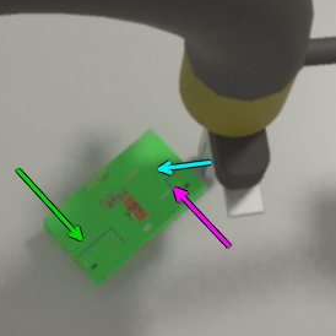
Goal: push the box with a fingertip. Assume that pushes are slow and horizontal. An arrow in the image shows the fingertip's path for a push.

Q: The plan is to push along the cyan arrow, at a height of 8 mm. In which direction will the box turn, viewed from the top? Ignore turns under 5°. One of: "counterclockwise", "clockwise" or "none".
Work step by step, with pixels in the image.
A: The push goes from [209, 162] to [160, 169].
In the image, it goes mostly left.
The center of mass is at [124, 207].
The push's line passes above the center of mass.
Pushing left, above the center of mass, turns it counterclockwise.
Answer: counterclockwise
